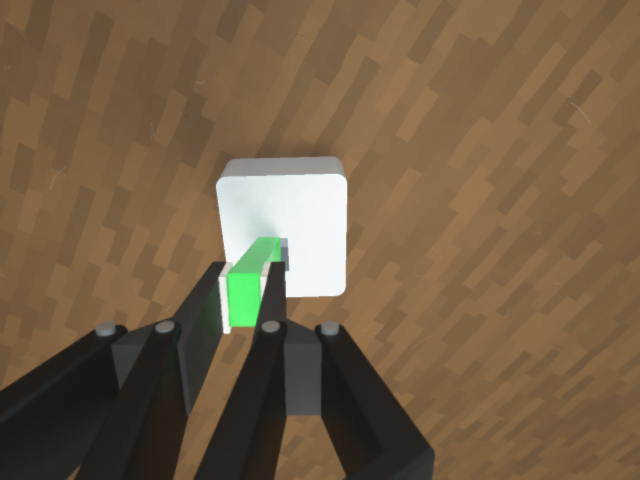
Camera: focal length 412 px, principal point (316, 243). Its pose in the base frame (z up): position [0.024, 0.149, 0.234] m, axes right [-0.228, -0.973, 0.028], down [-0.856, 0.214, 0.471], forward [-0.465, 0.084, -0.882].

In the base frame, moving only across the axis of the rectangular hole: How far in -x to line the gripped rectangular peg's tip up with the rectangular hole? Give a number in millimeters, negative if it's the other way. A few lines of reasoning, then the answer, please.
Move right ≈ 3.5 mm, along [-0.38, -0.92, 0.00]
Move away from the camera ≈ 3.2 mm, along [-0.92, 0.38, 0.00]
x: 3.5 × -0.38 + 3.2 × -0.92 = -4.3 mm
Final answer: 4.3
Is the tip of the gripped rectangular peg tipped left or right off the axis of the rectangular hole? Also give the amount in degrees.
4° right
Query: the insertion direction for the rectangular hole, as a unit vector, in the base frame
[0.00, 0.00, -1.00]
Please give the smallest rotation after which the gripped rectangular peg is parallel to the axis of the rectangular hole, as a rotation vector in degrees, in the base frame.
[-3, -18, 0]
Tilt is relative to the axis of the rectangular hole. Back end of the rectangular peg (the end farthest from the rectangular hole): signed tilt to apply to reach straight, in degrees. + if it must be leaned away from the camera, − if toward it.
18°
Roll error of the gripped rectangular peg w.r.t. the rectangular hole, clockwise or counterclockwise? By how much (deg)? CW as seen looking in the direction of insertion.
1° clockwise
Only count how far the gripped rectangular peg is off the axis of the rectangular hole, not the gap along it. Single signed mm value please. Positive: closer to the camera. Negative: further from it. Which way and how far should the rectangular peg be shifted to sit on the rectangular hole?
-3.2
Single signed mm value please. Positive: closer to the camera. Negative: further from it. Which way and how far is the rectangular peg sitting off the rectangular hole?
3.2
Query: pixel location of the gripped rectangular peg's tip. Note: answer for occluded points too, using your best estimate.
(269, 253)
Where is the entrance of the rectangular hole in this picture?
(276, 255)
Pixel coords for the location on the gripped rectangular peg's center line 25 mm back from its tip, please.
(264, 263)
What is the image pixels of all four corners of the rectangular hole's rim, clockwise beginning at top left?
(261, 238), (287, 237), (289, 271), (264, 272)
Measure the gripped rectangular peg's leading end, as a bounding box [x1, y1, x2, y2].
[260, 237, 279, 269]
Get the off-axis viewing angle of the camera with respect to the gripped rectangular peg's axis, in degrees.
13
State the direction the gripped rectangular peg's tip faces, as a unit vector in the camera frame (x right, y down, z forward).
[-0.01, -0.17, 0.99]
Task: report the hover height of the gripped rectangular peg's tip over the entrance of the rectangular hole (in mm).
4.4
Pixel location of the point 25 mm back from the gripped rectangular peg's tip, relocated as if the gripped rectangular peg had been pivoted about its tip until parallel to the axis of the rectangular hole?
(266, 278)
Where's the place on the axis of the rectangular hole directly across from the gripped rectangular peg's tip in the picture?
(275, 259)
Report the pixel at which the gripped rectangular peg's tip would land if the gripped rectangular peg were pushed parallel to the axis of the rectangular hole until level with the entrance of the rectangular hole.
(270, 249)
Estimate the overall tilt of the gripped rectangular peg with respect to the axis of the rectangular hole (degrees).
18
